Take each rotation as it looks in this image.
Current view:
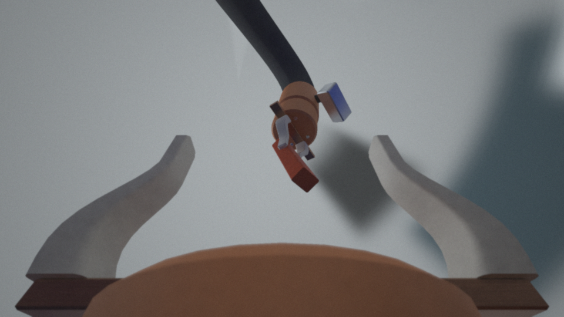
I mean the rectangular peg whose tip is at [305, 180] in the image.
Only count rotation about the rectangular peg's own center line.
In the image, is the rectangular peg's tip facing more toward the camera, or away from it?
toward

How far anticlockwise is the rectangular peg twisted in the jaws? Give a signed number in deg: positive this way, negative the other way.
11

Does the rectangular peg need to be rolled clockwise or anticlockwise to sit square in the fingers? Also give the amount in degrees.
clockwise, 11°
